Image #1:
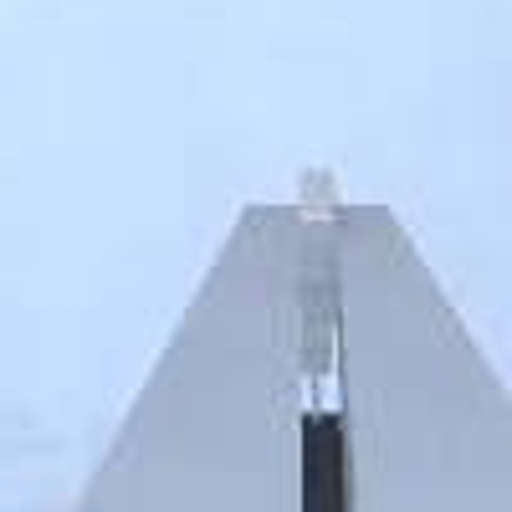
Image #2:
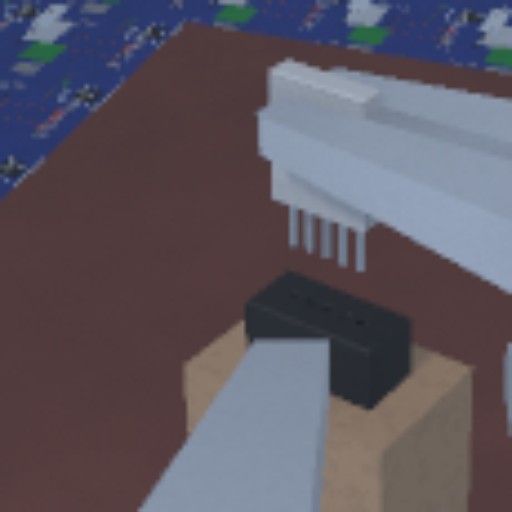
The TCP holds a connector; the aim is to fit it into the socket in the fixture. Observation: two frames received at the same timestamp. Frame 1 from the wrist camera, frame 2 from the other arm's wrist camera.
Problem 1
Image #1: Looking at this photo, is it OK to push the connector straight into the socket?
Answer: Yes. It's lined up and straight, so slide it straight in.
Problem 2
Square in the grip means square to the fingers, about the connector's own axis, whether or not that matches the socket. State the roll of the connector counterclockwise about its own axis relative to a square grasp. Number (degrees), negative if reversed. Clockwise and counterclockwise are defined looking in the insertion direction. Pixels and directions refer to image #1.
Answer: 0
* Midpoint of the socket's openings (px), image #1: (313, 452)
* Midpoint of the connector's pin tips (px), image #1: (314, 396)
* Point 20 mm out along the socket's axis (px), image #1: (316, 297)
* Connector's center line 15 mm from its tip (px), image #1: (316, 276)
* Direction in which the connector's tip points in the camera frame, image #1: [-0.01, 0.96, 0.30]
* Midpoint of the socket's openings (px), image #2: (327, 308)
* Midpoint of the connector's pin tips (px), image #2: (327, 257)
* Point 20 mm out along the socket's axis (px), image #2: (325, 170)
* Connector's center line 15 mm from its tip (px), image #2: (325, 151)
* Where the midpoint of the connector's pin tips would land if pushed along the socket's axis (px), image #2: (327, 308)
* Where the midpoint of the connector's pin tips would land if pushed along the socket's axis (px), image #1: (313, 452)
